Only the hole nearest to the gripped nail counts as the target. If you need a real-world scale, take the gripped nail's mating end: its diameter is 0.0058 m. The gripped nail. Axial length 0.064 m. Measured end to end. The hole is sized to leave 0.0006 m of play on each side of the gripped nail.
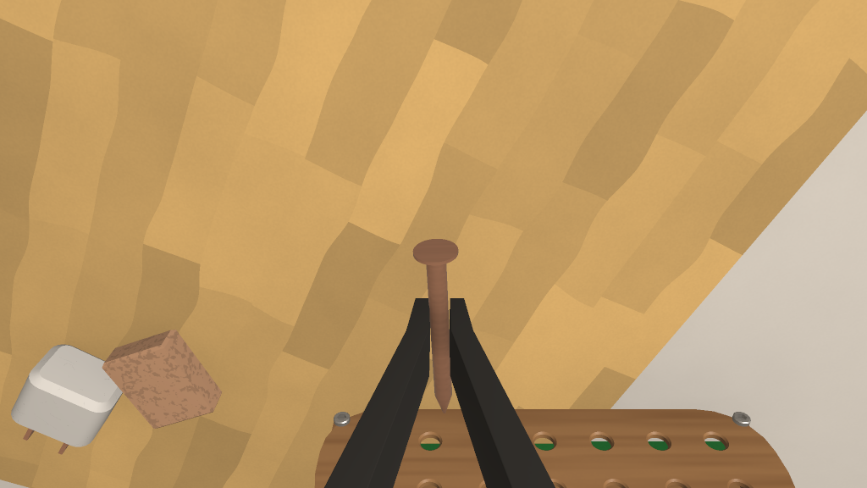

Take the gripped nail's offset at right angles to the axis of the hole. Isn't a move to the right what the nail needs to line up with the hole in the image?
No
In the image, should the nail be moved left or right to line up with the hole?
Left
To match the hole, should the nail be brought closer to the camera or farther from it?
Closer
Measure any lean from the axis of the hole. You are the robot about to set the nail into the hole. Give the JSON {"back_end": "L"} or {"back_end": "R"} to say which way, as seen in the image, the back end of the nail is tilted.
{"back_end": "L"}
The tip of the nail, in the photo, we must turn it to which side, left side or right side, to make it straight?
left
